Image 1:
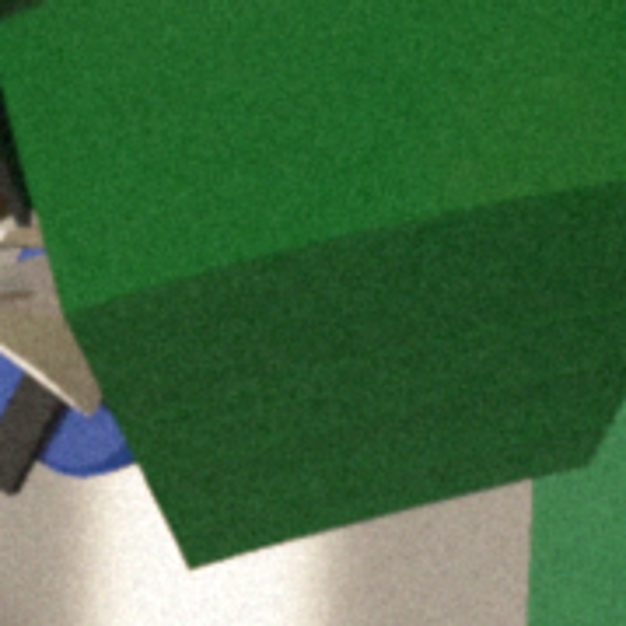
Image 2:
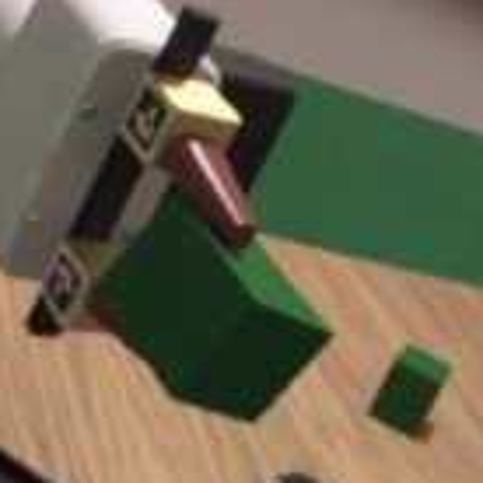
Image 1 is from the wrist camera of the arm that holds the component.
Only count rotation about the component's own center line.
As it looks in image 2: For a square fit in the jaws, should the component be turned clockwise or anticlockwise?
anticlockwise
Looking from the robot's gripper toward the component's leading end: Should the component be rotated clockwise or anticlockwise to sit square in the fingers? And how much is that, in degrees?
15.2° clockwise
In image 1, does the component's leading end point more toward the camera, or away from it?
away
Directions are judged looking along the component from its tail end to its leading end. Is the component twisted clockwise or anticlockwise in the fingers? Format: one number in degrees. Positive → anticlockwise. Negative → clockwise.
15.2
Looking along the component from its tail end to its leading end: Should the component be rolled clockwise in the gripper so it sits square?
yes
